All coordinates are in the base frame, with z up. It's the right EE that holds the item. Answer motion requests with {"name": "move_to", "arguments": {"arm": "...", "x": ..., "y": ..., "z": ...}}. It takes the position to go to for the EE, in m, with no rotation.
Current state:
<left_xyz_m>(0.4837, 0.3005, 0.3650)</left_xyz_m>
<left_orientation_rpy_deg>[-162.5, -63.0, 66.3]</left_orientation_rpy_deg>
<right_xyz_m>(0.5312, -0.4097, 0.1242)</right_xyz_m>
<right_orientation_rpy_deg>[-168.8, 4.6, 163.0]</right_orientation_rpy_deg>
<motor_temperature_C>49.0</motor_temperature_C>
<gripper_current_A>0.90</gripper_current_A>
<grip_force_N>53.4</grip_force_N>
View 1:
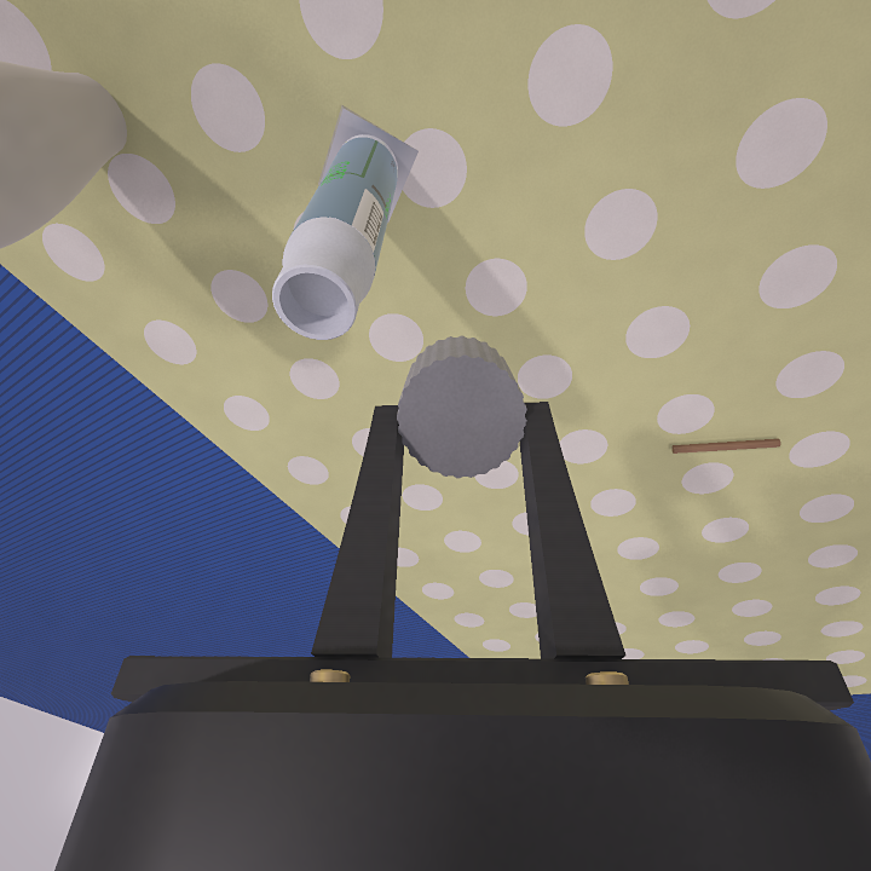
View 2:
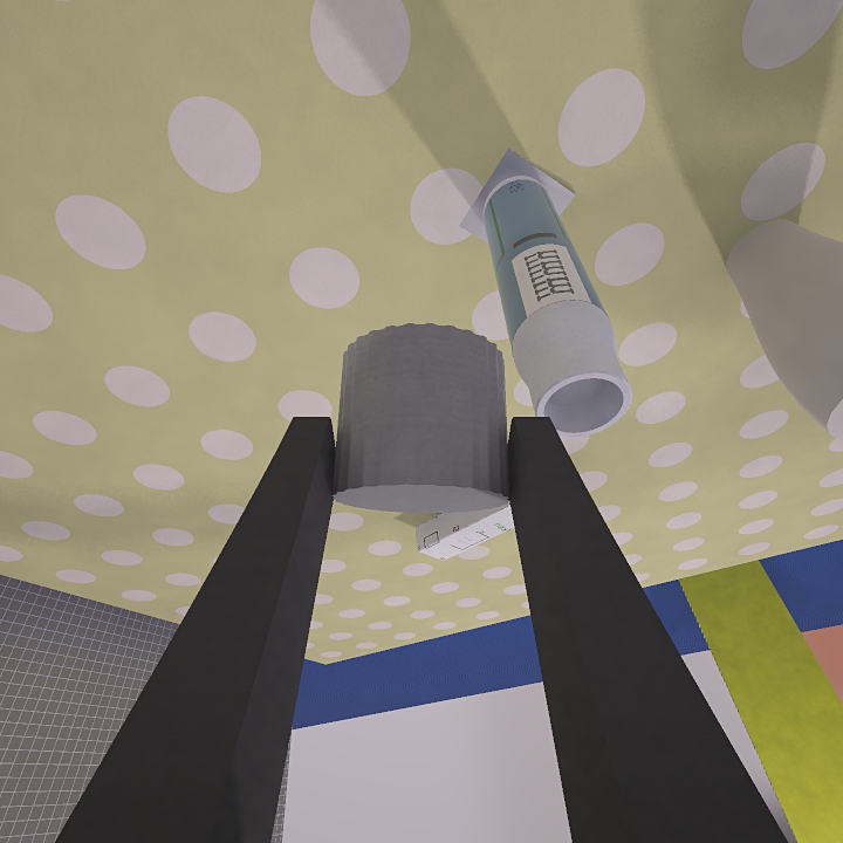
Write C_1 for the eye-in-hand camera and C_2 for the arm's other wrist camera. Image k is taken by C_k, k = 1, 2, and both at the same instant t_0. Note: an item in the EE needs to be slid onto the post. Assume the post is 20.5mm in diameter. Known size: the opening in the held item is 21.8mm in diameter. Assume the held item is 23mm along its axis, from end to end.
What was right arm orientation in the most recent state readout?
[-168.8, 4.6, 163.0]
